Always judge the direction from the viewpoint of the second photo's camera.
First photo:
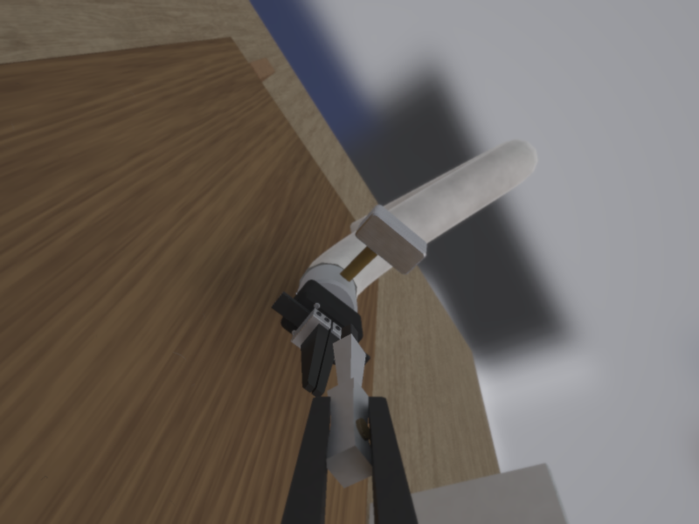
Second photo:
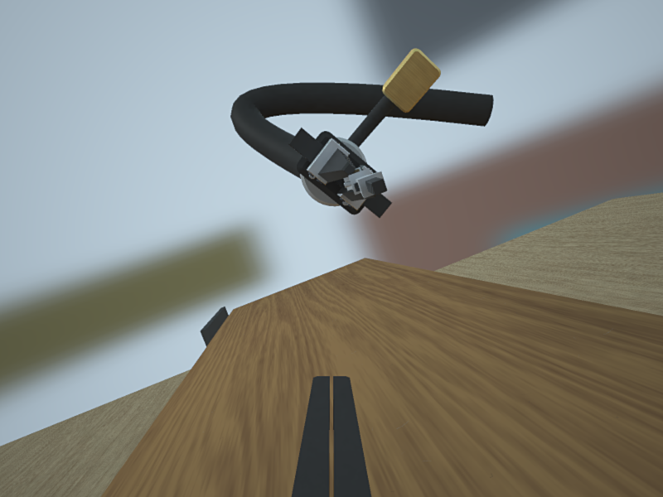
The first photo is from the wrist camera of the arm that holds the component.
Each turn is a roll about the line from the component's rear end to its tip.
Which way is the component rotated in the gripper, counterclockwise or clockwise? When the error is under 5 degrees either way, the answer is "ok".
clockwise
